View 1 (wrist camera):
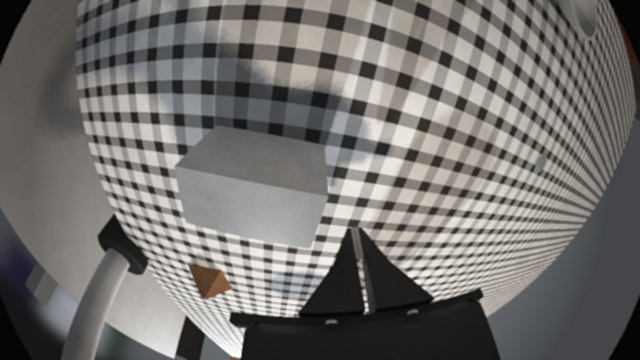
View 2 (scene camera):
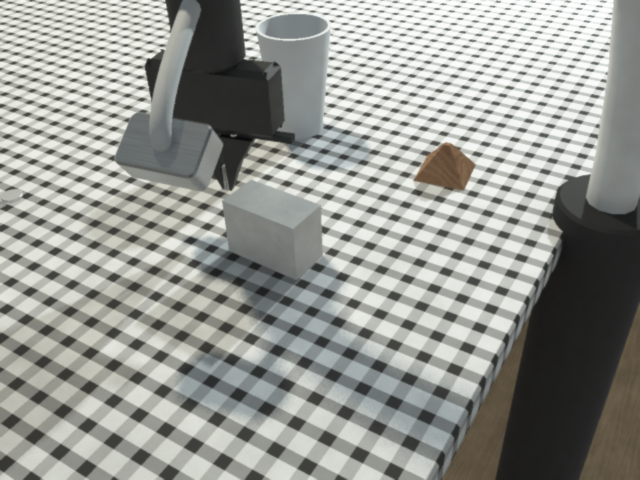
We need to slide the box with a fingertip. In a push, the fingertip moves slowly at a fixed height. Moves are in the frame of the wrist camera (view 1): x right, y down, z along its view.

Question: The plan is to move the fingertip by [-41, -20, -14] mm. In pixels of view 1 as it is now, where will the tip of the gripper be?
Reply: [282, 200]

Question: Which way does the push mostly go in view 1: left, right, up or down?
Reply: left

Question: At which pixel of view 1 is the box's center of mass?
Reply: [256, 181]

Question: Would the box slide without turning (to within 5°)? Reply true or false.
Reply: true

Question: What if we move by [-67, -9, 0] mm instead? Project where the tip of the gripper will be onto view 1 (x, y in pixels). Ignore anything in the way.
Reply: [247, 214]

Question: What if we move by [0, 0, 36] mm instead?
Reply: [346, 219]

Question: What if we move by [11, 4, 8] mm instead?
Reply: [367, 233]
